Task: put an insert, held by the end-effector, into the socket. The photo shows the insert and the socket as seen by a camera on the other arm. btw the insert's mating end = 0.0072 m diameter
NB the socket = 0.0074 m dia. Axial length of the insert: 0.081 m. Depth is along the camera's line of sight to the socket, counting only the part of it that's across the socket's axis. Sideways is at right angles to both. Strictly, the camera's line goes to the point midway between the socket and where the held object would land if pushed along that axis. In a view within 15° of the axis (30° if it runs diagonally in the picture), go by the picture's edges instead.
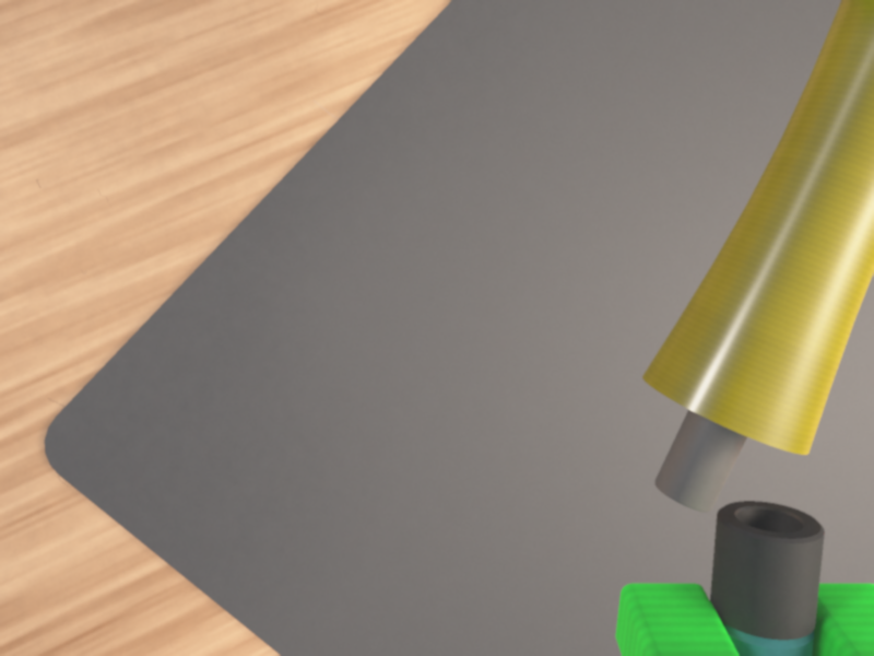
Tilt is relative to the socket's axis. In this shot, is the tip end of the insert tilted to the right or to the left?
It's tilted to the left.
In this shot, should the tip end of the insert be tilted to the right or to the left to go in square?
It should be tilted to the right.
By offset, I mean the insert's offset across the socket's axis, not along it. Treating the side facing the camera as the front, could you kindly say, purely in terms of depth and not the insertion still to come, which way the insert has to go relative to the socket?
Toward the back
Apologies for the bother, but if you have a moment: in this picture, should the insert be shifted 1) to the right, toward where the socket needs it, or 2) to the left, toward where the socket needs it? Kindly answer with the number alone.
1
